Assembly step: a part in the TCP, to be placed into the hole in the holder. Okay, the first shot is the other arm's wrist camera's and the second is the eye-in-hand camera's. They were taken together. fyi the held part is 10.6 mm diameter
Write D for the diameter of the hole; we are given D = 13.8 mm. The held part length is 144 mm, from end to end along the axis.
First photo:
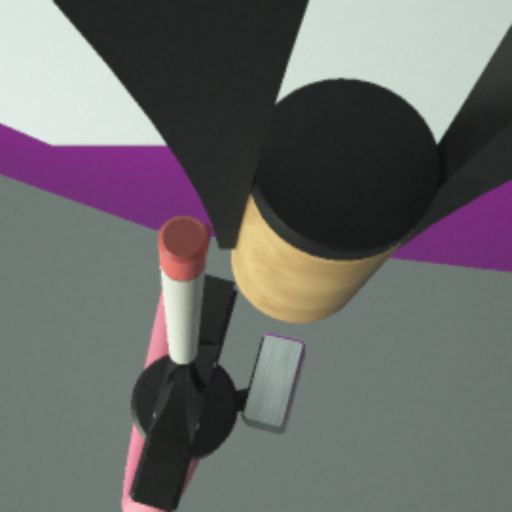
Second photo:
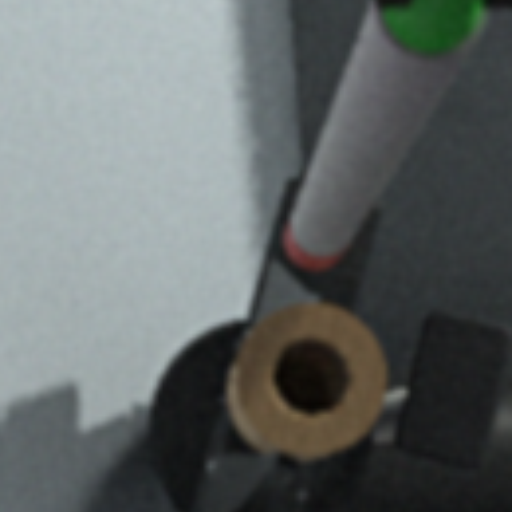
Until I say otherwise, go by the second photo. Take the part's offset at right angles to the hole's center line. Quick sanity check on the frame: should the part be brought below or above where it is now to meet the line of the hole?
Below
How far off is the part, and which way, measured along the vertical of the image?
24 mm toward the top
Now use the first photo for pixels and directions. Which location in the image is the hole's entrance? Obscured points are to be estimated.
(298, 258)
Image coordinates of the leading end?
(183, 237)
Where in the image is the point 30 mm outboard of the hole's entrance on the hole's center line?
(277, 298)
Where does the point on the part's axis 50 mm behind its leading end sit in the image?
(183, 301)
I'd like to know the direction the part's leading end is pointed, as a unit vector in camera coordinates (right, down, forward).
[-0.02, -0.21, -0.98]
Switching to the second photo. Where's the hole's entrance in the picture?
(311, 377)
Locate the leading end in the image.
(314, 241)
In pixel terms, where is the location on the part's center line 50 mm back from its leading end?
(346, 177)
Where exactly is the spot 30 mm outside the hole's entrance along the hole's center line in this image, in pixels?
(327, 360)
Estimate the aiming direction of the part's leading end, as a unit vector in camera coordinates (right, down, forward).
[0.02, 0.19, 0.98]
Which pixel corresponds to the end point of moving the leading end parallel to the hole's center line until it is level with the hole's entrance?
(312, 245)
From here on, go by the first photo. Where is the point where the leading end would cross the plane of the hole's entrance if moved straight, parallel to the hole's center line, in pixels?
(183, 230)
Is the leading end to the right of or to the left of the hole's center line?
left
